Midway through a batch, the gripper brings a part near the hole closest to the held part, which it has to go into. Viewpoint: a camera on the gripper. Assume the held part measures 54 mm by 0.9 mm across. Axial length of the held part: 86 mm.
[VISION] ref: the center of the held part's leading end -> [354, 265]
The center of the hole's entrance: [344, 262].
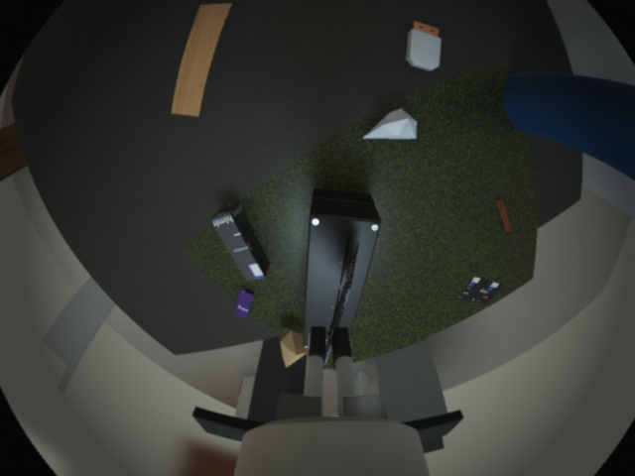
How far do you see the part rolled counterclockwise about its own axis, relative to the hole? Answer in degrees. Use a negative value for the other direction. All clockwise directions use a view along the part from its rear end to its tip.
3

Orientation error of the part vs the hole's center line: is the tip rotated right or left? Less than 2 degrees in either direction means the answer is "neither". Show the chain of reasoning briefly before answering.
Tip at [354, 265]
50 mm back along its center line: [339, 312]
If it were straight, that would be at [360, 308]
The difference has a component of 20.9 px left
At about 1.38 px/mm, that's 20.9 / 1.38 = 15.1 mm
Its rear end leans asin(15.1 / 50) = 18° that way, so its tip points right
Final answer: right

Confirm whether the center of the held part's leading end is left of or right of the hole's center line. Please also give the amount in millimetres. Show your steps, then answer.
Tip at [354, 265], hole at [344, 262]
Gap along the axis ≈ 6.3 mm
Pushed straight in, it lands at [354, 261]
Its miss has a component of 9.5 px right
Scale that way ≈ 1.1 px/mm
Offset = 9.5 / 1.1 = 8.6 mm
Final answer: right, 8.6 mm

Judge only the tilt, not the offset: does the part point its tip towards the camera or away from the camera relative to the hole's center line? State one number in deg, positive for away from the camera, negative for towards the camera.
-5

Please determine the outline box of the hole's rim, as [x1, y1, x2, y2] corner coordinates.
[339, 237, 350, 283]

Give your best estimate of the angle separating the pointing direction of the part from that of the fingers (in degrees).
28 degrees
